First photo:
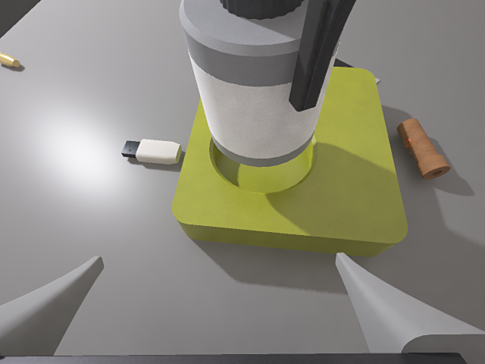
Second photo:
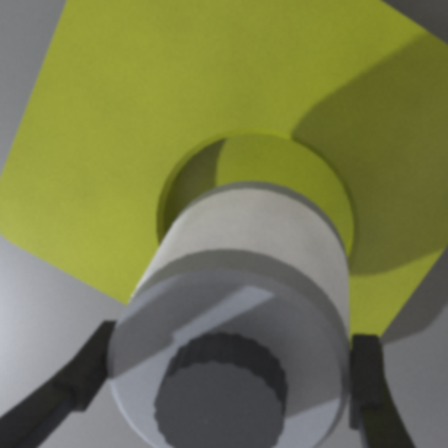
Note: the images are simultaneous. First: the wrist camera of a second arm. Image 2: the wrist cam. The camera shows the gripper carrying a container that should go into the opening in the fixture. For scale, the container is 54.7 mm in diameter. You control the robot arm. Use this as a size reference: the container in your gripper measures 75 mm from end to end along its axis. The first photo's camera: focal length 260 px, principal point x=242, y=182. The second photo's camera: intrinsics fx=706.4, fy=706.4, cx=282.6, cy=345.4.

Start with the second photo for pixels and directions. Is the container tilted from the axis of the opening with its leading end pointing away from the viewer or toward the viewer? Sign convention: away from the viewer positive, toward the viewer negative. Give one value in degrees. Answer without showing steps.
-3
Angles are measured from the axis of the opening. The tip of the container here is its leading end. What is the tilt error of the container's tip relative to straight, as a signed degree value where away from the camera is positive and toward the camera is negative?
-3°
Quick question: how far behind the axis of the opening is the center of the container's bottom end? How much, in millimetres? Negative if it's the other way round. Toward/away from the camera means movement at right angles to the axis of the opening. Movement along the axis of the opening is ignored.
2.3
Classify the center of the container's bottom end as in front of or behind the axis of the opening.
behind
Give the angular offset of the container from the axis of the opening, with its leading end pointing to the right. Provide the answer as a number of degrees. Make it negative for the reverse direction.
-2
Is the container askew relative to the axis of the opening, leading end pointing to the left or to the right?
left
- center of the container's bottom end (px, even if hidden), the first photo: x=261, y=125
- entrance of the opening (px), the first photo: x=263, y=146
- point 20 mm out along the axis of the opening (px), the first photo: x=265, y=123
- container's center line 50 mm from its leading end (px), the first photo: x=262, y=33
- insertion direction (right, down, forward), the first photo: [0.02, 0.50, 0.87]
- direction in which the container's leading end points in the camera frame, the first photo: [0.06, 0.47, 0.88]
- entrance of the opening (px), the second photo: x=256, y=233
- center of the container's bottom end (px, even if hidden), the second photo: x=256, y=268
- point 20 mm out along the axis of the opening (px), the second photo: x=248, y=254
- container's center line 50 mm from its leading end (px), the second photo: x=234, y=355
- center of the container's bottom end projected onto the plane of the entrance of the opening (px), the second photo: x=264, y=243
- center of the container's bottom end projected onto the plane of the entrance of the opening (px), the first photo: x=260, y=151
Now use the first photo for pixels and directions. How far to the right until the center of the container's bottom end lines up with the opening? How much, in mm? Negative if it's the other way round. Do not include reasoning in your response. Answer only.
1.7
